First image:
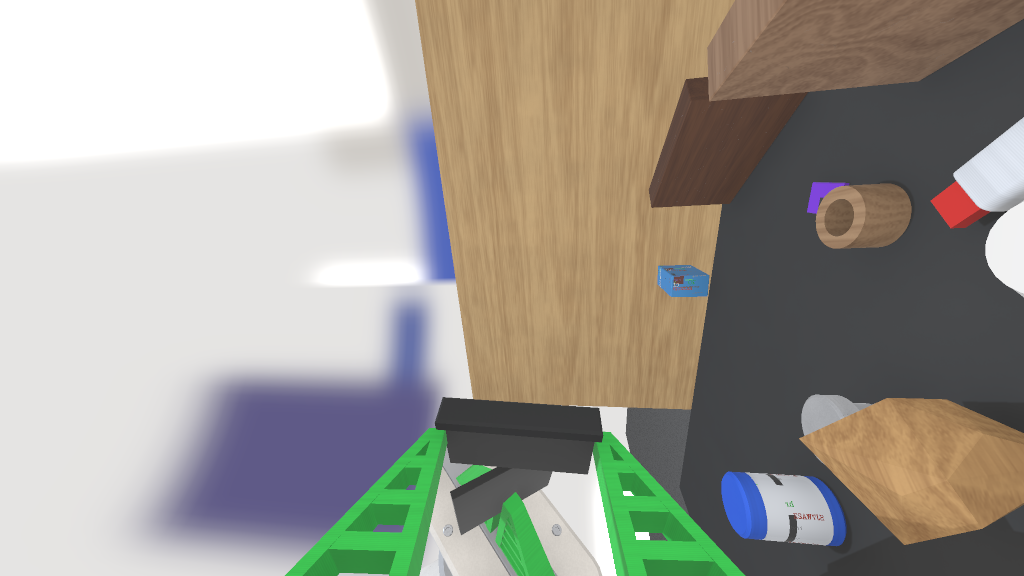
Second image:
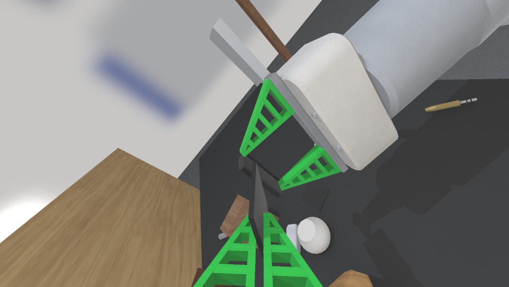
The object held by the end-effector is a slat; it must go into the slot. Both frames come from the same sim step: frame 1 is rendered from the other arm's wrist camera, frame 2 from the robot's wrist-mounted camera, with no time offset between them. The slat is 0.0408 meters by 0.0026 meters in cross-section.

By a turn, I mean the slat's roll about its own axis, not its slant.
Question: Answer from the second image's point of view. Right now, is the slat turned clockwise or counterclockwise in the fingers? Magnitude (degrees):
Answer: counterclockwise, 12.1°
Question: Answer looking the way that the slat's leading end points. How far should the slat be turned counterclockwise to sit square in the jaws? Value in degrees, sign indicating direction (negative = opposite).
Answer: -12.1
